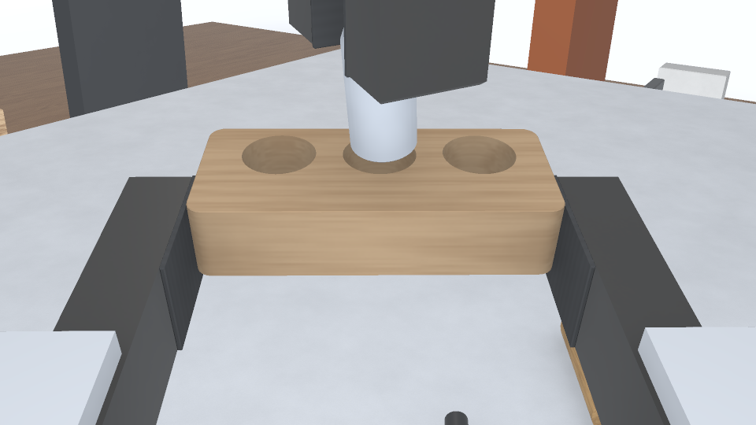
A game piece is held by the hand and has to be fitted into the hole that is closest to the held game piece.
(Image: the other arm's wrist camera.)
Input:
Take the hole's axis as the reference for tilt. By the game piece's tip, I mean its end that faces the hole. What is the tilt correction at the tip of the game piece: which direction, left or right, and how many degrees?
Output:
Left, 4°

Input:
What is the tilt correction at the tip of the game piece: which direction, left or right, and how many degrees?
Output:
Left, 4°

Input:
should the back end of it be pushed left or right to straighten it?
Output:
right

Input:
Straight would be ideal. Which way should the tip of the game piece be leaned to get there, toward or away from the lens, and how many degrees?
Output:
Toward the lens, 8°

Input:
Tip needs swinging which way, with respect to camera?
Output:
Toward the camera.

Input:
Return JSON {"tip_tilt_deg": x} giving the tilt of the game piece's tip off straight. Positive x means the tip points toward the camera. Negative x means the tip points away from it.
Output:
{"tip_tilt_deg": -8}

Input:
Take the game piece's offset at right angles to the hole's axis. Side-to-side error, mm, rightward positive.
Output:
0.9 mm

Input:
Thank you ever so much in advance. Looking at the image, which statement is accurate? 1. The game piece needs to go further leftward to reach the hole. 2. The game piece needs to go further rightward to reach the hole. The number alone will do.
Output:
1

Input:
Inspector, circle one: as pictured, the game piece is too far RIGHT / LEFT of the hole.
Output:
Right

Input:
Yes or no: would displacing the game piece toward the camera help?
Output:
No
